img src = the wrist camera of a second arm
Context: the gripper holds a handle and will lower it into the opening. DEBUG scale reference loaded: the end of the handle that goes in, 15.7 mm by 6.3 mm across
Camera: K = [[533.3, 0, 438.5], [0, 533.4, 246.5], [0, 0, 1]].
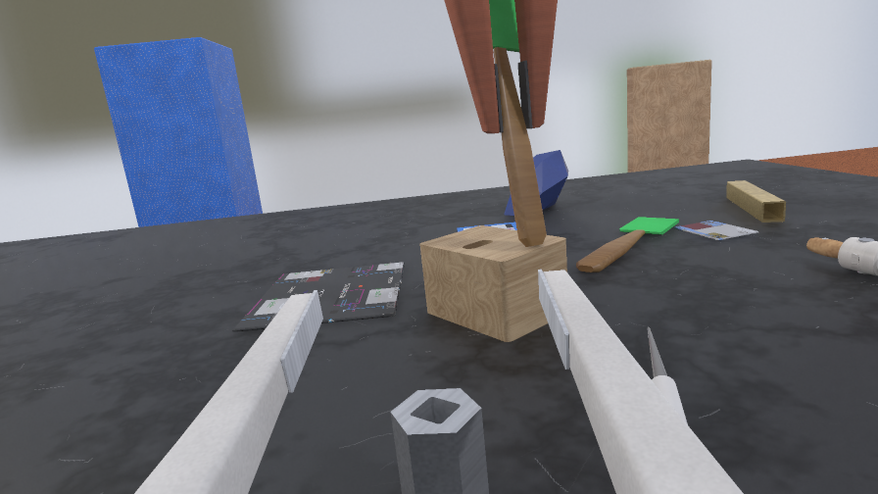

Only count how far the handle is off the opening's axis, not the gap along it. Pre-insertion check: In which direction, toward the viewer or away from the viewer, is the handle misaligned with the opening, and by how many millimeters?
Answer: Toward the viewer, 13.2 mm

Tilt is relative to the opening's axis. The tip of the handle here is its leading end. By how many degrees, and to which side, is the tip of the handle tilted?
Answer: 6° to the right

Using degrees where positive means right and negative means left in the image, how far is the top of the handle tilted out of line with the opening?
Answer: -6°

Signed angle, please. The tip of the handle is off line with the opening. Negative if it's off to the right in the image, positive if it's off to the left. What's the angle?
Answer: -6°

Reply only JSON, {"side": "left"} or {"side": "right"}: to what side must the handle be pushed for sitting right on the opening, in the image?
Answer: {"side": "left"}

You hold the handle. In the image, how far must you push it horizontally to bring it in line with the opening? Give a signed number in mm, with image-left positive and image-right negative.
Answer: +26.0 mm

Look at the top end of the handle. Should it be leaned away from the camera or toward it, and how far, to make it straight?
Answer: Toward the camera, 15 degrees
